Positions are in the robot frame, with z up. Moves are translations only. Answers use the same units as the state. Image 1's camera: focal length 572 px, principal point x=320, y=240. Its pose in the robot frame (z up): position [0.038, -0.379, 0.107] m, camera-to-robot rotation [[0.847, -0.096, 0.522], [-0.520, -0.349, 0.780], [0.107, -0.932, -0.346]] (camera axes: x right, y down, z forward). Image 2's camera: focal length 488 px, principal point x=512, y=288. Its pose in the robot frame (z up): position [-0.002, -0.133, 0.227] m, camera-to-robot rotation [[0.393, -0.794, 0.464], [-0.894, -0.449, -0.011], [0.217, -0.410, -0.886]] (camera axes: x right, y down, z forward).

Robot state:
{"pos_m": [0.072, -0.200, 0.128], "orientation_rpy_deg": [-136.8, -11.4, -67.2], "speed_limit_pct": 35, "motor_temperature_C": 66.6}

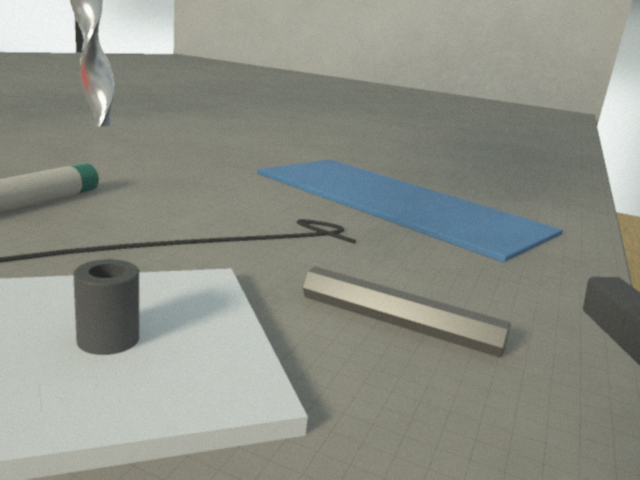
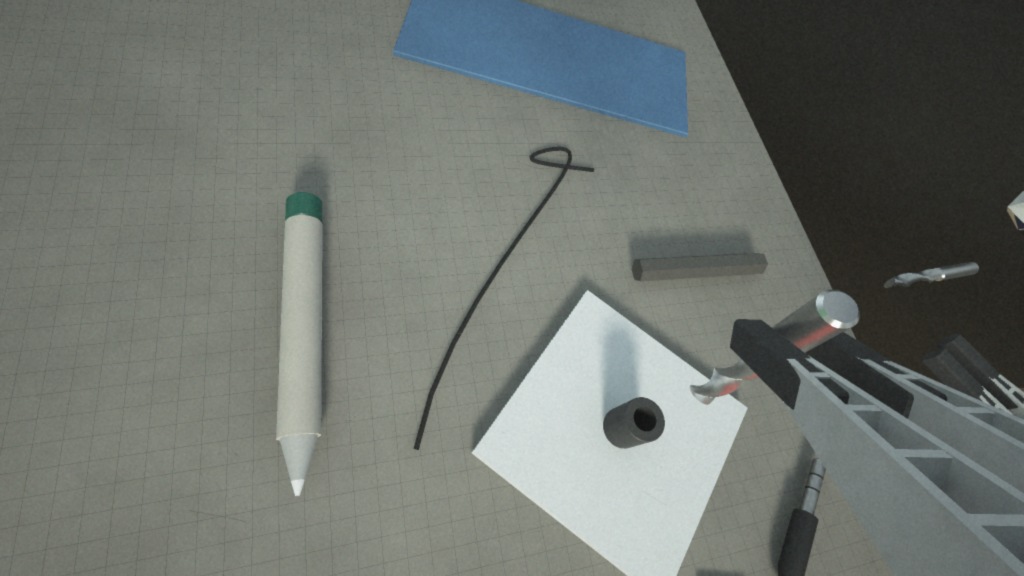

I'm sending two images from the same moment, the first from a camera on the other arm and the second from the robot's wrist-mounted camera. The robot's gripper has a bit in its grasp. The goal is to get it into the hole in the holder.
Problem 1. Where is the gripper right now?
[0.072, -0.200, 0.128]

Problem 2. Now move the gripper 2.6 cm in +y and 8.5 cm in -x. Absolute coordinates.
[-0.013, -0.174, 0.128]

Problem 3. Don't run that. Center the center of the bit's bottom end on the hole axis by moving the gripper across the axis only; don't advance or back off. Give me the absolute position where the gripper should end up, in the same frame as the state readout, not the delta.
[0.072, -0.201, 0.128]
